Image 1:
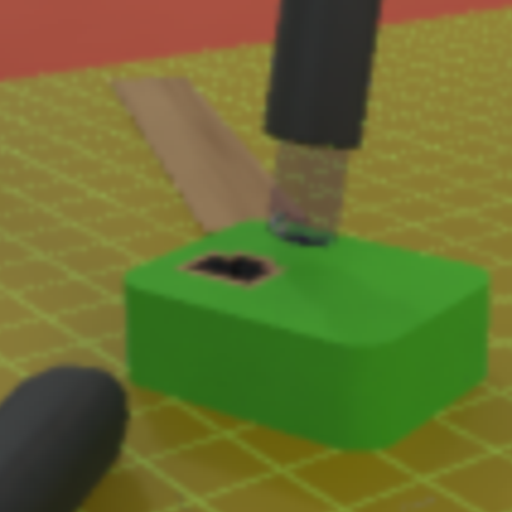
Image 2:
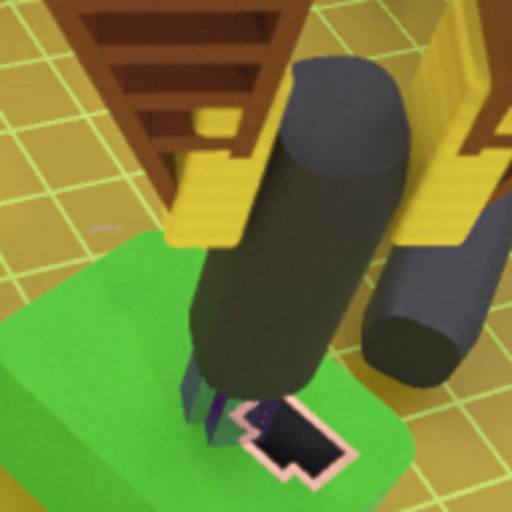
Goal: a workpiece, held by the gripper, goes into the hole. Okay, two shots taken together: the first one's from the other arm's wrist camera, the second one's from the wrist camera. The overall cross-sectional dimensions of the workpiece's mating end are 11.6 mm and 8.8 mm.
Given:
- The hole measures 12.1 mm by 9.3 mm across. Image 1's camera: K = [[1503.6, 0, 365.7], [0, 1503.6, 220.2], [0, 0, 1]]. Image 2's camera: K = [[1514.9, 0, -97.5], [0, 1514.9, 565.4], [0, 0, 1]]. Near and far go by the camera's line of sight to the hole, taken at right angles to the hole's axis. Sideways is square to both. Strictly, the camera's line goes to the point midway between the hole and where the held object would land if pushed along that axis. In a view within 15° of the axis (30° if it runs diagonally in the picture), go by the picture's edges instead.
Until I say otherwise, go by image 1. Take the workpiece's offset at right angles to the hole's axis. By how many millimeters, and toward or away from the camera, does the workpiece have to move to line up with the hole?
1.4 mm toward the camera.
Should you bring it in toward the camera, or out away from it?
In toward the camera
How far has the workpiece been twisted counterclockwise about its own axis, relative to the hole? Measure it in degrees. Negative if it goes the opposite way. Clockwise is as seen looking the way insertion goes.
-37
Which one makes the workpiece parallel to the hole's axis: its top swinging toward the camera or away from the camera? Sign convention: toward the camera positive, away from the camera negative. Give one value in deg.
11
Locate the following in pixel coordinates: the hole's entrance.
[230, 269]
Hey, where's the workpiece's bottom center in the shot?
[297, 239]
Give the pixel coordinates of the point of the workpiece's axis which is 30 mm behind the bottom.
[324, 43]
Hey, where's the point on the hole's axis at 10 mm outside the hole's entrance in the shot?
[229, 206]
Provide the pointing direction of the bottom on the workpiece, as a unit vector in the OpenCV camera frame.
[-0.14, 0.98, 0.12]
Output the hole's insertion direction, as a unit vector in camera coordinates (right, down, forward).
[-0.01, 0.95, 0.32]
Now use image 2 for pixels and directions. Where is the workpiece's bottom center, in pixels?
[226, 403]
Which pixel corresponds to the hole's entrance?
[293, 434]
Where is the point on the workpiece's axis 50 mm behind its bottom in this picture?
[328, 145]
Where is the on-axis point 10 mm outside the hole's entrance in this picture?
[325, 385]
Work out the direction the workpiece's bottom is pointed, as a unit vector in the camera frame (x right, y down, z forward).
[0.01, 0.37, 0.93]
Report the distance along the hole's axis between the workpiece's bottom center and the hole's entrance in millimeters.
4.2 mm
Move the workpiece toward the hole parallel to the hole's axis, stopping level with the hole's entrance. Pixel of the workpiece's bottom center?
[215, 423]
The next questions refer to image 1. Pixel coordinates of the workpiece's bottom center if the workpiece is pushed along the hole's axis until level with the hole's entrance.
[297, 265]
